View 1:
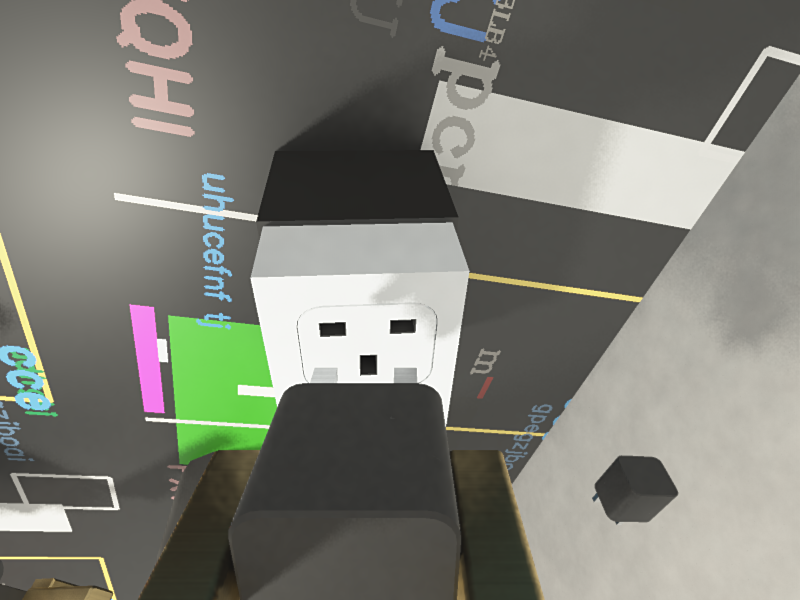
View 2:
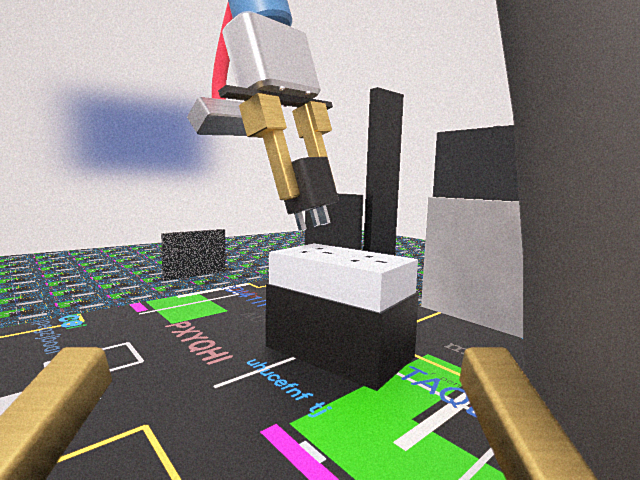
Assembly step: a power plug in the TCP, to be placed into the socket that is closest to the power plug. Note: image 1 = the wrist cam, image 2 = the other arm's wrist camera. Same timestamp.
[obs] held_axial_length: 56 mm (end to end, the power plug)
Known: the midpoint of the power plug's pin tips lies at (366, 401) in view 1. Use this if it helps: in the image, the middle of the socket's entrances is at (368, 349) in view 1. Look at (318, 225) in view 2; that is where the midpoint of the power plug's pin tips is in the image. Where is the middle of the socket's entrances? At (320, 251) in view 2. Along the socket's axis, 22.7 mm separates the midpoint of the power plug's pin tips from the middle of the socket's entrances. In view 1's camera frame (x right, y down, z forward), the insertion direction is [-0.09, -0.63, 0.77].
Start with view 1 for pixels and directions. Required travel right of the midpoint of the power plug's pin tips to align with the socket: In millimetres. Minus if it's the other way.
1
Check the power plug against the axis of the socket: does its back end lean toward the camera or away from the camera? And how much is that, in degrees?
toward, 17°
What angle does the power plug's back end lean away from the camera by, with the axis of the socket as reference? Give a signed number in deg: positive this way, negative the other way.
-17
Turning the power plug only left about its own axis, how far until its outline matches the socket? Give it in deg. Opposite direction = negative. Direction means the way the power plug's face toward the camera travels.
-1
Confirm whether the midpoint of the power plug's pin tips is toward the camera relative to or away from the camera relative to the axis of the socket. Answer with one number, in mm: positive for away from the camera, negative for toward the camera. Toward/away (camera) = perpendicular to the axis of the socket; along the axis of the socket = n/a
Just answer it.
-2
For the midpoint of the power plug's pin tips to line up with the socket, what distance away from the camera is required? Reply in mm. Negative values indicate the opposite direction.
2
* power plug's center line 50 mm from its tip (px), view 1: (350, 553)
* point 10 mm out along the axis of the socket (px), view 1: (369, 372)
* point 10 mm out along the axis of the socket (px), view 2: (321, 240)
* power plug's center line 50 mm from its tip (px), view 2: (303, 169)
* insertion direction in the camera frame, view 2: [-0.02, 0.99, 0.14]
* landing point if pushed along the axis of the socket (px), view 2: (318, 251)
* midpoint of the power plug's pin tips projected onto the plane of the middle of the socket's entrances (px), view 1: (364, 345)
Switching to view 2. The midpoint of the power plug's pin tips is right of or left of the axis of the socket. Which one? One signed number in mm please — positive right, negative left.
-2
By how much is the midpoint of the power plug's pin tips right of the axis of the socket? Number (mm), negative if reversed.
-2
